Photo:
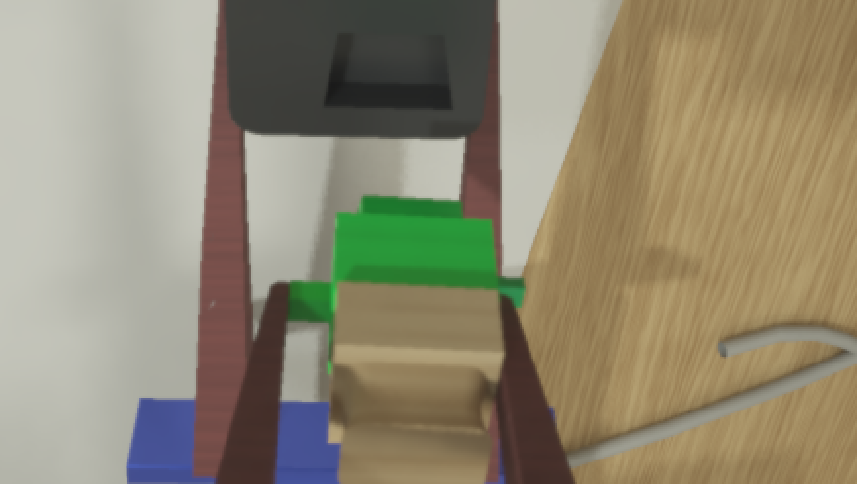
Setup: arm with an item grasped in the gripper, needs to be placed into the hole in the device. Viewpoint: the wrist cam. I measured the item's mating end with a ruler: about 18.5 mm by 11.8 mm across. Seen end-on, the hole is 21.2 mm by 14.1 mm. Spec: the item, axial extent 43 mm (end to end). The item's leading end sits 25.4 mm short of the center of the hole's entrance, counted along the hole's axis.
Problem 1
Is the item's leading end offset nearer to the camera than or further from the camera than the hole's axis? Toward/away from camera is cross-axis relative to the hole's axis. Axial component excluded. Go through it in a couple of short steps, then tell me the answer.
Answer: Leading end at (407, 225), hole at (389, 71)
Gap along the axis ≈ 25.4 mm
Pushed straight in, it lands at (404, 125)
Its miss has a component of 54.4 px further from the camera
Scale that way ≈ 5.06 px/mm
Offset = 54.4 / 5.06 = 10.8 mm
Answer: Further

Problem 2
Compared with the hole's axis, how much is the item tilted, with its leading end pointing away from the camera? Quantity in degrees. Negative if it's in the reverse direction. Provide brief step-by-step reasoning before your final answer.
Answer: If it were straight, the item would be seen about 40° from end-on
It's seen about 43° from end-on
Its rear end leans 43 - 40 = 3° further from the camera, so its leading end points nearer to the camera
Answer: -3

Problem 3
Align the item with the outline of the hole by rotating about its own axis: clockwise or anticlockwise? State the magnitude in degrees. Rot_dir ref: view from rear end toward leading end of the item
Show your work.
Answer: Across its leading end, its midline runs from (350, 222) to (464, 228)
Matched to the hole, that would run from (350, 223) to (465, 226)
So it's rolled about 2° clockwise
Answer: 2° anticlockwise
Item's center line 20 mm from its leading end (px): (410, 323)
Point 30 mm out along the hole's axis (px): (392, 188)
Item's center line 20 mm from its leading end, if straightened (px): (411, 318)
